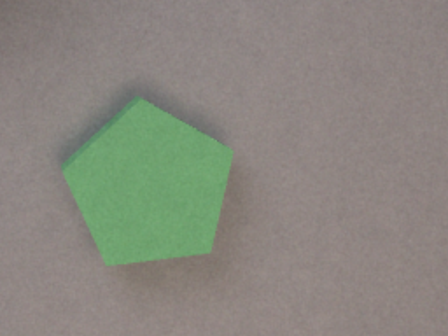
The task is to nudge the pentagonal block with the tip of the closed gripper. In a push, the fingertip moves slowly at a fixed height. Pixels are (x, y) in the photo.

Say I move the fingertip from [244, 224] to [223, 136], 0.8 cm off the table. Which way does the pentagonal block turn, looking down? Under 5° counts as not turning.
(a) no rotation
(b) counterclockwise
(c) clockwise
b
